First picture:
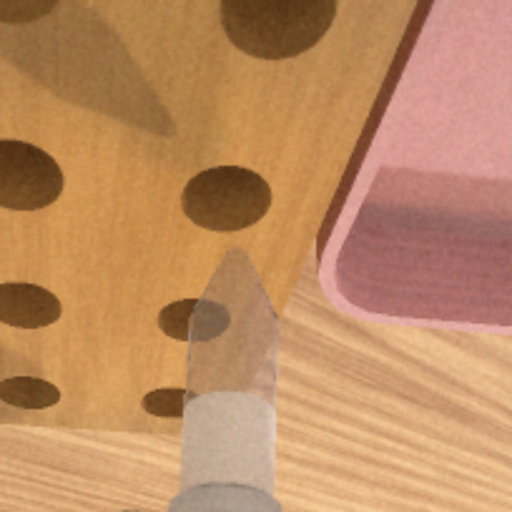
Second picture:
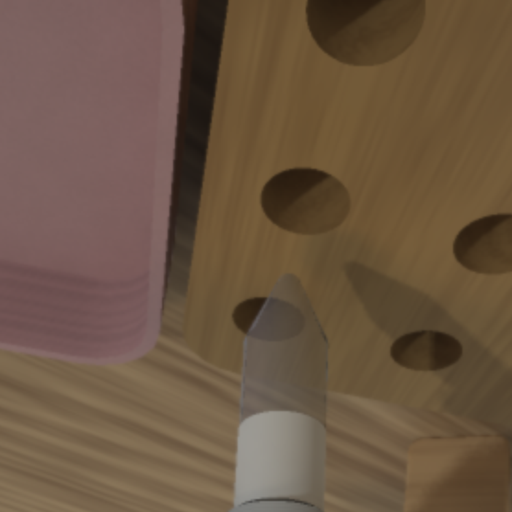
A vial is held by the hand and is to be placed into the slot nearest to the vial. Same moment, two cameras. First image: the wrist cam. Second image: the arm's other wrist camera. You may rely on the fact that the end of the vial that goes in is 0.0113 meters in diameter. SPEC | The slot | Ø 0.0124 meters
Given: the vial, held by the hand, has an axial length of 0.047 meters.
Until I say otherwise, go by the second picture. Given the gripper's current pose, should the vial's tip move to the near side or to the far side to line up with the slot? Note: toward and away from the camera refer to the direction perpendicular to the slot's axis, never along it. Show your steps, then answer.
The second picture: tip at [289, 280], slot at [305, 203]
The first picture: tip at [236, 254], slot at [226, 200]
Let g be the gap along the axis, d the offset away from the second picture's camera, and s the offset to the right in the second picture
s ≈ -1.0 mm
In the second picture it looks 9.7 mm out along the axis: 0.75 g + 0.66 d = 9.7
In the first picture it looks 6.4 mm out along the axis: 0.75 g - 0.66 d - 0.05 s = 6.4
Solving: g = 10.7 mm, d = 2.5 mm
Final answer: near side
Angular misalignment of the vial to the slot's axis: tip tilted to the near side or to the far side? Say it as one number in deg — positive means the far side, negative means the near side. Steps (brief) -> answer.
Tip at [289, 280]
30 mm back along its center line: [280, 481]
If it were straight, that would be at [265, 480]
The difference has a component of 0.4 px to the near side
At about 3.21 px/mm, that's 0.4 / 3.21 = 0.1 mm
Its tail end leans asin(0.1 / 30) = 0° that way
Final answer: 0
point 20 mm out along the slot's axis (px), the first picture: [229, 328]
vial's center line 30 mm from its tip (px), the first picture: [227, 466]
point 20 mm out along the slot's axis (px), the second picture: [290, 329]
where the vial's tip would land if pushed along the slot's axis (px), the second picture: [296, 215]
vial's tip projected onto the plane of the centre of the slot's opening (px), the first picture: [234, 186]
